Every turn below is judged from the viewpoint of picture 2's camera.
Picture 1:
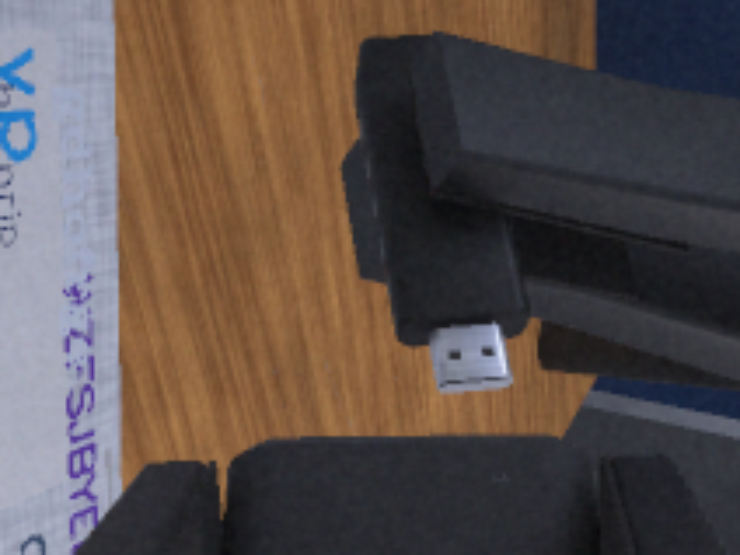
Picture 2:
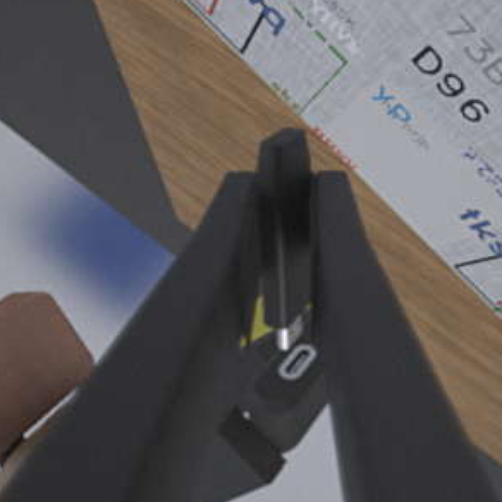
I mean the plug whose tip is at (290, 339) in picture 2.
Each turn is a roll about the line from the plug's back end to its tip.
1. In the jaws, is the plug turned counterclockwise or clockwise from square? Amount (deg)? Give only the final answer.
clockwise, 24 deg
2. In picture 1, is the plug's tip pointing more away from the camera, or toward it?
toward
